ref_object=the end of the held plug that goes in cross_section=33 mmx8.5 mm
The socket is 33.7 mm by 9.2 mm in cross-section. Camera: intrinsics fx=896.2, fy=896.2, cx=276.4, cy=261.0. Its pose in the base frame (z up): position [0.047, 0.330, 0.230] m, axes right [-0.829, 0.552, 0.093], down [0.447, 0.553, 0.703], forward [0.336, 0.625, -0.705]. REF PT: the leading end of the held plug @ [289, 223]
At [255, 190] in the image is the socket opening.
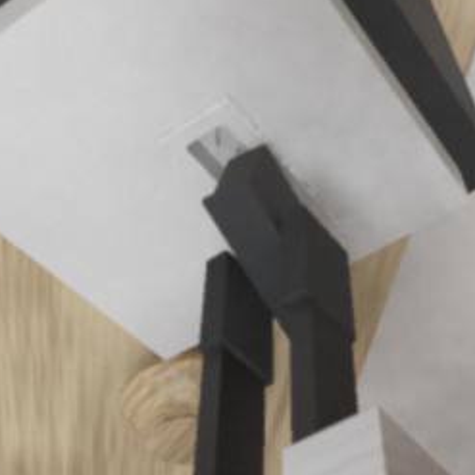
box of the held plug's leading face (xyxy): [226, 141, 348, 298]
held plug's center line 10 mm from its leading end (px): [281, 250]
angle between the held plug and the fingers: 12 deg
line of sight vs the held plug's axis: 30 deg
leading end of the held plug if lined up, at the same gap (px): [259, 219]
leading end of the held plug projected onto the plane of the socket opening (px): [284, 194]
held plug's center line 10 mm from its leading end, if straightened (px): [294, 260]
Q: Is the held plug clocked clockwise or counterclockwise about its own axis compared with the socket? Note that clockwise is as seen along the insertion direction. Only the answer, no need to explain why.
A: clockwise
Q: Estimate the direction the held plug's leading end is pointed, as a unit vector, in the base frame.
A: [-0.06, 0.33, -0.94]
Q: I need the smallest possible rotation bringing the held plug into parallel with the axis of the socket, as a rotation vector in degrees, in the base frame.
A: [-19, -4, 0]
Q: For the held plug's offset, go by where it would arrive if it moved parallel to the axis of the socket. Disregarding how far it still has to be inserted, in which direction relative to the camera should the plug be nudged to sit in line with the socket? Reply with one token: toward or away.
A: toward
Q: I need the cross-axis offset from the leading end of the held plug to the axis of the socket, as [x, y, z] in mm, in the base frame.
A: [3.8, -4.3, 0.0]
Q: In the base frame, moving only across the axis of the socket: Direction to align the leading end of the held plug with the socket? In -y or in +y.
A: -y
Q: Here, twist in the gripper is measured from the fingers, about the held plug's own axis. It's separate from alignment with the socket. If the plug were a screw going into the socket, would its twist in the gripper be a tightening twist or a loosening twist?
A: It would be a tightening twist of 7 degrees.
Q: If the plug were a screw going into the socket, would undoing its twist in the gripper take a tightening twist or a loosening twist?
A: It would take a loosening twist of 7 degrees.
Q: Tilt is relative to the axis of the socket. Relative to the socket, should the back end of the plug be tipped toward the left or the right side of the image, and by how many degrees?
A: Toward the right side, 12 degrees
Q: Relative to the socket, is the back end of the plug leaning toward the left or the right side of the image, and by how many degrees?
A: Toward the left side, 12 degrees
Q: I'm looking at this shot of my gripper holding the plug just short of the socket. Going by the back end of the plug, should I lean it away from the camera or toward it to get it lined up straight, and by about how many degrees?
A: Away from the camera, 15°
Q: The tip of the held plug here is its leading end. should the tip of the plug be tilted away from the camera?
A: no
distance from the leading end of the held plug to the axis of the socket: 5.8 mm
